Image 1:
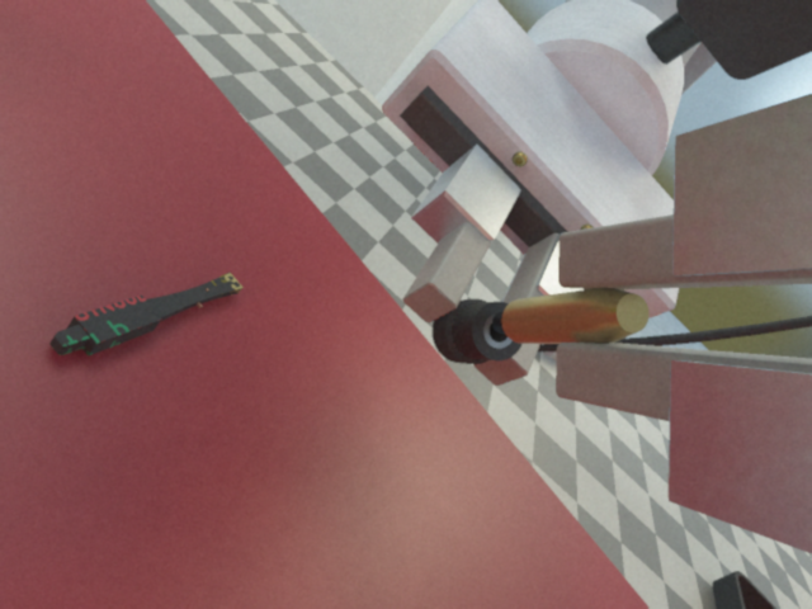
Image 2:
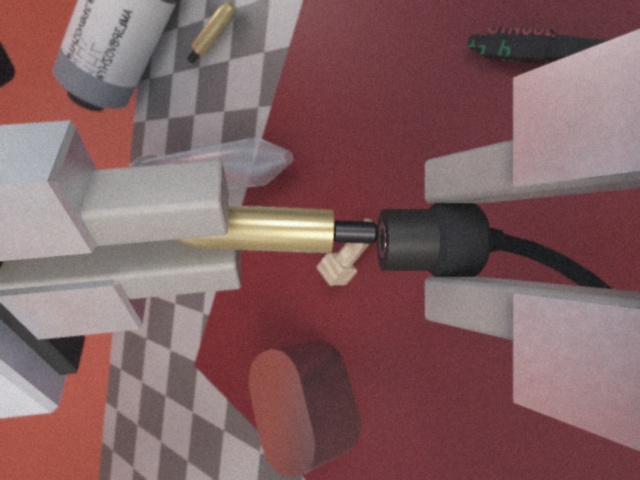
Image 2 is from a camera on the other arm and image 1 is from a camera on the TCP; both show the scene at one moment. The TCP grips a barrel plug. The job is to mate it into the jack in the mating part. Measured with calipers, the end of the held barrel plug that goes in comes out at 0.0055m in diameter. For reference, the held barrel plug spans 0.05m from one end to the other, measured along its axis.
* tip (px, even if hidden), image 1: [500, 322]
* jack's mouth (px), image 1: [499, 330]
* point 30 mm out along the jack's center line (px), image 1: [570, 329]
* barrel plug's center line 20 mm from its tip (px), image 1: [542, 319]
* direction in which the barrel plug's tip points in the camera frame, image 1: [-0.31, 0.06, 0.95]
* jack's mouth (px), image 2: [382, 239]
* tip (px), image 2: [376, 232]
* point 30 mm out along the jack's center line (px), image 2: [260, 239]
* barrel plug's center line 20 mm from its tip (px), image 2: [294, 229]
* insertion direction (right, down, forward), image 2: [1.00, 0.00, 0.06]
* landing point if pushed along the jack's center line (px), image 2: [383, 232]
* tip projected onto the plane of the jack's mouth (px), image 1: [497, 322]
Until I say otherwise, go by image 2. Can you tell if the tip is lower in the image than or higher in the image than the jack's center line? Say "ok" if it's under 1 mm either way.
higher
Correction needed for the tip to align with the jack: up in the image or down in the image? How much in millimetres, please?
1.7 mm down
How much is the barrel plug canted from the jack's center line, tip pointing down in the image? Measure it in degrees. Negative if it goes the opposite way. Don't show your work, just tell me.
2
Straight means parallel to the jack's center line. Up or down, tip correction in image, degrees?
Up 2°
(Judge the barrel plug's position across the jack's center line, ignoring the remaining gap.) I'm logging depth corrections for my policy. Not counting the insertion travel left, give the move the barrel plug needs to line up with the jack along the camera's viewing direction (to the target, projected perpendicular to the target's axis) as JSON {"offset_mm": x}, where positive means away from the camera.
{"offset_mm": 1.2}
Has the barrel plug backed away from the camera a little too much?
No
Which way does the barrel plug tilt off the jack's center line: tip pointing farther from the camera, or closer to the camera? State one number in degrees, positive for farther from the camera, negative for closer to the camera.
-1
